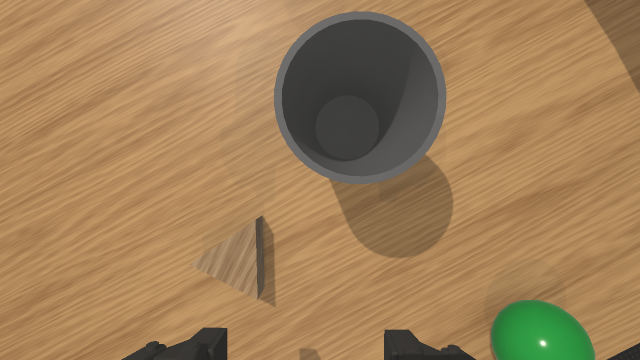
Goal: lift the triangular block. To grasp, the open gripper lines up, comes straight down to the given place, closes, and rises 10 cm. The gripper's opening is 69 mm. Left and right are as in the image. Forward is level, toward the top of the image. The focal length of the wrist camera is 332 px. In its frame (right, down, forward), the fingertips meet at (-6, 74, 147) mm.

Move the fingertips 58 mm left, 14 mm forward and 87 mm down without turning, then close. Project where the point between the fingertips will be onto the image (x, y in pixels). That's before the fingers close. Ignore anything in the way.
(232, 262)

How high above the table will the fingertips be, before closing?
11 mm

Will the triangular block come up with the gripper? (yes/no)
yes
